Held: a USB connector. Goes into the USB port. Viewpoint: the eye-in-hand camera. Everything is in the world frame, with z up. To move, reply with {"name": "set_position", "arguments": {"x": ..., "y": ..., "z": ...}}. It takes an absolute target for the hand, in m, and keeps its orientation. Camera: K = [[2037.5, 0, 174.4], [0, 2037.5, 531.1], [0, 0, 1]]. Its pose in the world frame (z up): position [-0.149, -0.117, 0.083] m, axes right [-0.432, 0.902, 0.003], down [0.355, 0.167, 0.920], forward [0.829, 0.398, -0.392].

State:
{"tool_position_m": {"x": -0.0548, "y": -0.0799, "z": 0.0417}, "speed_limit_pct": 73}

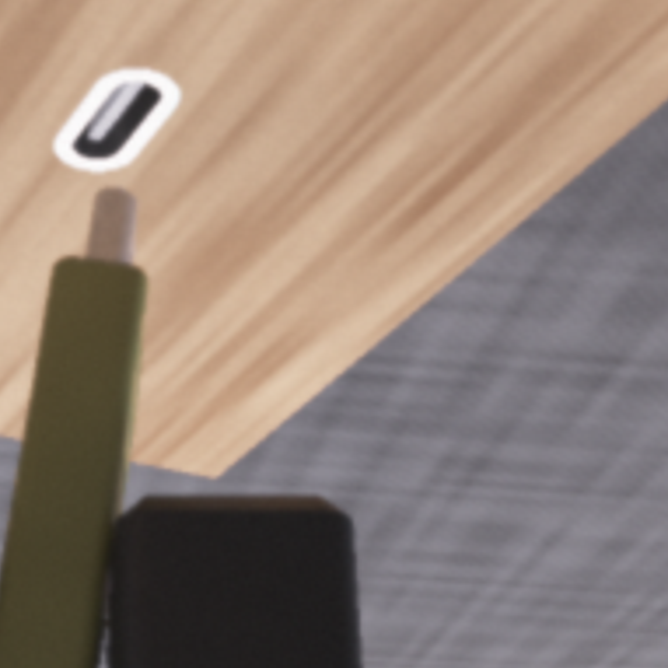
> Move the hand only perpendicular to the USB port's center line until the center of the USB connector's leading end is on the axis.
{"name": "set_position", "arguments": {"x": -0.0538, "y": -0.0794, "z": 0.0417}}
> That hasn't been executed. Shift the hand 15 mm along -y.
{"name": "set_position", "arguments": {"x": -0.0548, "y": -0.0949, "z": 0.0417}}
